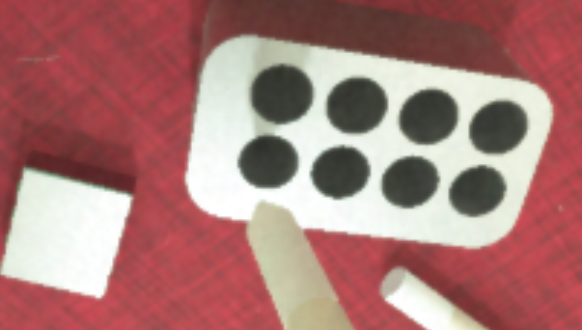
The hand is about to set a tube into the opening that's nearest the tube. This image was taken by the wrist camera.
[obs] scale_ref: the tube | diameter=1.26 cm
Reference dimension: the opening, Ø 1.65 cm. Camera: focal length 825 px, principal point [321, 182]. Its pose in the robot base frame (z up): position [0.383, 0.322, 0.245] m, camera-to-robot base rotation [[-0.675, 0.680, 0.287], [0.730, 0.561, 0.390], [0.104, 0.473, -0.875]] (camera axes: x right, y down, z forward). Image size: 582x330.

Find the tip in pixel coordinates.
[261, 205]
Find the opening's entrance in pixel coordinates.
[268, 162]
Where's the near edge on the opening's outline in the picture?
[266, 134]
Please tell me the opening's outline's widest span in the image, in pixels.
62
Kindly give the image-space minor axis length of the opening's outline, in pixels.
55
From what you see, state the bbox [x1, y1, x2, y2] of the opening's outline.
[237, 134, 299, 190]
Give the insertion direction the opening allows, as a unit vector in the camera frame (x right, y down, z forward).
[-0.10, -0.47, 0.88]
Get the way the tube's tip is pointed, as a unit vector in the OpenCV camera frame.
[-0.28, -0.46, 0.84]
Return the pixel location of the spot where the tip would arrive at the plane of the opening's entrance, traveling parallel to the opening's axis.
[259, 180]
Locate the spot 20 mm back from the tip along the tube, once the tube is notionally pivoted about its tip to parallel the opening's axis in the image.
[264, 247]
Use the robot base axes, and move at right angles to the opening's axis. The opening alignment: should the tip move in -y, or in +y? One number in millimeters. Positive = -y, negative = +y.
1.6
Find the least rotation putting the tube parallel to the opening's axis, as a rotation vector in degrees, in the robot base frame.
[8, 7, 0]
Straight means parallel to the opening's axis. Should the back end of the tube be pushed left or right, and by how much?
Left, 11°
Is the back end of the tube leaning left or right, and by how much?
Right, 11°
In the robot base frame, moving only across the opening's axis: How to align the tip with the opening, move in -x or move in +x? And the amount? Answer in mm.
5.6 mm -x
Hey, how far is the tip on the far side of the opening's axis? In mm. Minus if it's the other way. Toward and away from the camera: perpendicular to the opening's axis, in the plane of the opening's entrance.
5.0
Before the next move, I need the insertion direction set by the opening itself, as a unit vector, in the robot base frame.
[0.00, 0.00, -1.00]
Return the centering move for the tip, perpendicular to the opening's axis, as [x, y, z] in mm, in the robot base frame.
[-5.6, -1.6, 0.0]
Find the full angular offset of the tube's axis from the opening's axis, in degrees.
11
